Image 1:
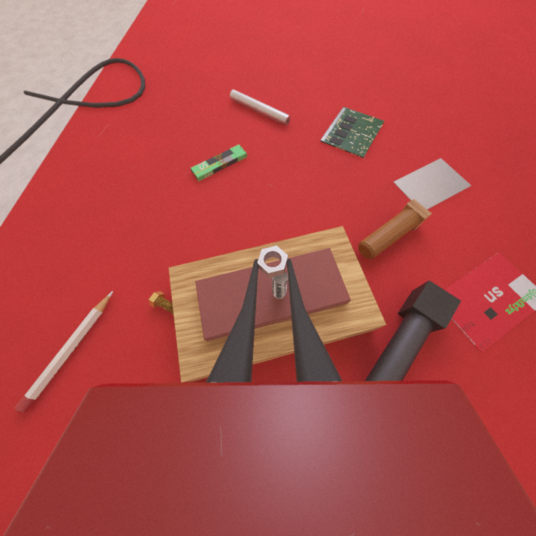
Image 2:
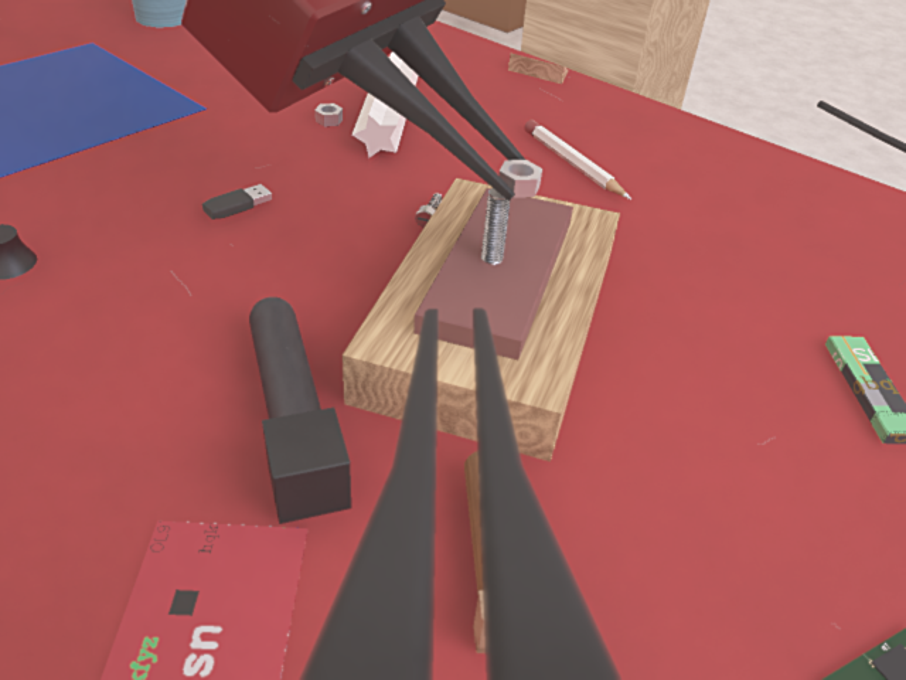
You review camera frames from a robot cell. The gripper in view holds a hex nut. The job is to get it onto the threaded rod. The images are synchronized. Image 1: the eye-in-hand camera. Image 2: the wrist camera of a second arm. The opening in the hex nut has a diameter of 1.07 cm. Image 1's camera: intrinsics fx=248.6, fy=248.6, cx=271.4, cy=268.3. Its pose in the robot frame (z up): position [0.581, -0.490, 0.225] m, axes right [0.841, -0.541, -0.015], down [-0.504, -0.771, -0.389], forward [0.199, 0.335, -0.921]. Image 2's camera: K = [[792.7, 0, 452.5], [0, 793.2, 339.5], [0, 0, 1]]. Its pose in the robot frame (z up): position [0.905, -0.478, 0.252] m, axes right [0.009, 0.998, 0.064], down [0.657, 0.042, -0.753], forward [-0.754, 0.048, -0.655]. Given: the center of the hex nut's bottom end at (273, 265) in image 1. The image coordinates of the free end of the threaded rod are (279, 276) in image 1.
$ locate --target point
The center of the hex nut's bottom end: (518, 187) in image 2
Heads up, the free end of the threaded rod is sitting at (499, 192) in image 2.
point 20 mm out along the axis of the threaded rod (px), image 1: (280, 262)
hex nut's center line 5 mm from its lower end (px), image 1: (272, 261)
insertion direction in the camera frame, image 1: [0.02, 0.39, 0.92]
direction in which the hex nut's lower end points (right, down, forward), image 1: [0.03, 0.40, 0.91]
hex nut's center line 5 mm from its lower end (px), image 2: (520, 177)
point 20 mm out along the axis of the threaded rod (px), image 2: (504, 149)
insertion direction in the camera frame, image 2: [-0.06, 0.75, 0.66]
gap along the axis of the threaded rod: 2.6 mm
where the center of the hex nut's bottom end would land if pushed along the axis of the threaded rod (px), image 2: (517, 193)
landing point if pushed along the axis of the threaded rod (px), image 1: (273, 266)
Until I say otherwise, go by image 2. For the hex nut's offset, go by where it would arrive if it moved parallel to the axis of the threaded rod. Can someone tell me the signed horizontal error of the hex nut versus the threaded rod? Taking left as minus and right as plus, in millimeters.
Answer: +7.5 mm
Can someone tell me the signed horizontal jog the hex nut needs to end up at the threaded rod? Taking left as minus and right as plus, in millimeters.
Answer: -7.5 mm
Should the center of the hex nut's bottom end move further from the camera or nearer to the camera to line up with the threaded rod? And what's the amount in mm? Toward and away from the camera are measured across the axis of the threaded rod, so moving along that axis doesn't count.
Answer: nearer, 1.1 mm
